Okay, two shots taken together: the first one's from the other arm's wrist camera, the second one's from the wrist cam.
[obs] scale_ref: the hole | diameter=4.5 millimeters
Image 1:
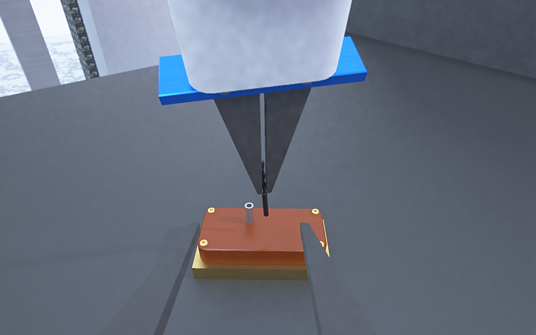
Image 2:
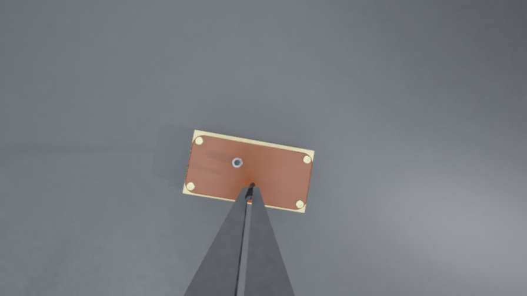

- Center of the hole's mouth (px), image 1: [249, 205]
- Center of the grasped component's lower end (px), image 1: [266, 215]
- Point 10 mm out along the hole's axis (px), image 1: [248, 195]
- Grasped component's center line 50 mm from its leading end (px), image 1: [261, 161]
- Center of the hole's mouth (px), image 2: [237, 162]
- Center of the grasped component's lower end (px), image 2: [252, 185]
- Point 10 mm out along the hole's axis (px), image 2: [236, 162]
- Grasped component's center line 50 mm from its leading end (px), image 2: [248, 198]
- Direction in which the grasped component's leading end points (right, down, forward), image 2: [0.00, 0.02, 1.00]
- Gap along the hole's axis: 3 mm
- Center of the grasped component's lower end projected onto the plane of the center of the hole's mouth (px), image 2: [252, 184]
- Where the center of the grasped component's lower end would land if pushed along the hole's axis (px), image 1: [266, 217]
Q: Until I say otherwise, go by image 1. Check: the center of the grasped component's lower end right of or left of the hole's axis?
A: Right
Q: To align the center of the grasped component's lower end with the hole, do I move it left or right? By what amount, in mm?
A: Left, 13 mm
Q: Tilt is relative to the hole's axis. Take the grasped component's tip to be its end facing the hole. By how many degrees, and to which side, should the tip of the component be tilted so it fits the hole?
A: 3° to the left
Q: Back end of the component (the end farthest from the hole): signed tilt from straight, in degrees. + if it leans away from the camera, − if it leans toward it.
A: -2°
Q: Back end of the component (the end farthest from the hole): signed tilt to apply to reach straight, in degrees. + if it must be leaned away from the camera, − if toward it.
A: 2°
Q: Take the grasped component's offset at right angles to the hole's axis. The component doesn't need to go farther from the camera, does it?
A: Yes, it does.
